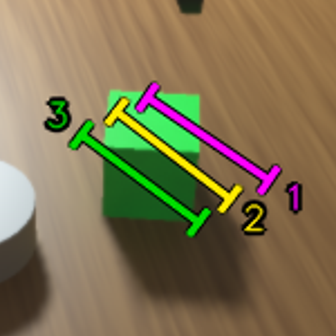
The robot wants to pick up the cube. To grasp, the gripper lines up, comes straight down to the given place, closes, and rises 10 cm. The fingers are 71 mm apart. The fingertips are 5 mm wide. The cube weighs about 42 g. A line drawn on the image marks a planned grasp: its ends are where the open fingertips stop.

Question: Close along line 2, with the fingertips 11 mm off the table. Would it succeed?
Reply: No.
